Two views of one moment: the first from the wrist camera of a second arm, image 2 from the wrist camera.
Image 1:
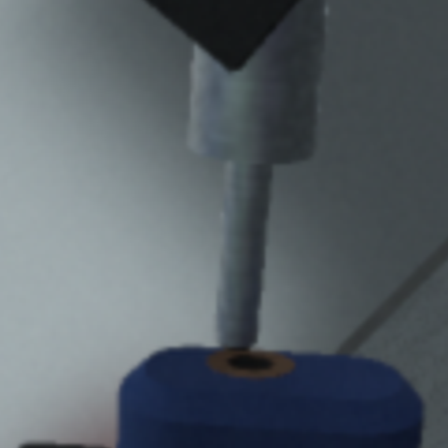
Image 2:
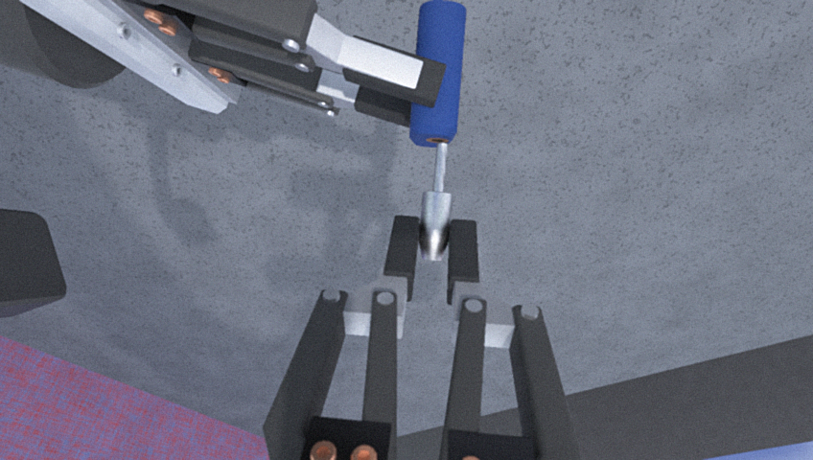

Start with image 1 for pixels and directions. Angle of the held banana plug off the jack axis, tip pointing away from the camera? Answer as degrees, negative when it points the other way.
+1
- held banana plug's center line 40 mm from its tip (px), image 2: (432,255)
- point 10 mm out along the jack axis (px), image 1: (257,254)
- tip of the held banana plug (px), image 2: (442,142)
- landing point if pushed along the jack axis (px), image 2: (442,139)
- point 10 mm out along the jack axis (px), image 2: (435,168)
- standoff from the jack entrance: 0.9 mm
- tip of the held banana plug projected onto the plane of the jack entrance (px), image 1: (234,355)
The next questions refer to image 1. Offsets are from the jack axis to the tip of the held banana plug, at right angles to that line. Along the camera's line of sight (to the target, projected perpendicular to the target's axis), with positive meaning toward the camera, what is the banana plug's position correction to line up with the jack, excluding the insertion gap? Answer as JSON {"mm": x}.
{"mm": 1.8}
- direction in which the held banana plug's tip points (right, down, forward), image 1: [-0.05, 0.91, 0.42]
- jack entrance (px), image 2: (437,140)
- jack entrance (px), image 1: (250,363)
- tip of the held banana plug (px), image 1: (235,346)
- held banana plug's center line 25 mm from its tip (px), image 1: (257,66)
